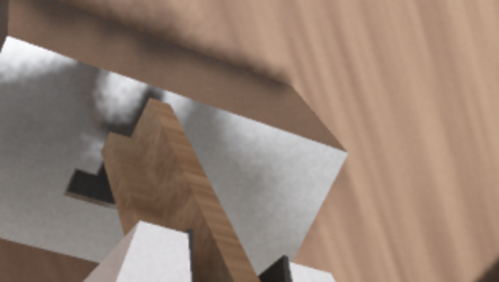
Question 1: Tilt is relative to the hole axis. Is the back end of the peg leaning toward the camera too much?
No

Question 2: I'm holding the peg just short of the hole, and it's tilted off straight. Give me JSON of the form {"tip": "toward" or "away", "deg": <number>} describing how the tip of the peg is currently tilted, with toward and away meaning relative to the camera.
{"tip": "toward", "deg": 3}

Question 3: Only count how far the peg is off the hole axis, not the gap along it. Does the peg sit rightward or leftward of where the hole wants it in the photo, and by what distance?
Rightward, 6.6 mm

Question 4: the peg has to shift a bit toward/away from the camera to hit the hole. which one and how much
away, 7.0 mm

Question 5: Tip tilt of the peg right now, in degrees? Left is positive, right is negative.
+2°

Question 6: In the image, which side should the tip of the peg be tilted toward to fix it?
Right

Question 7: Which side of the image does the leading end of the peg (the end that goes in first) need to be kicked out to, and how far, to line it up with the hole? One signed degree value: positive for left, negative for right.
-2°
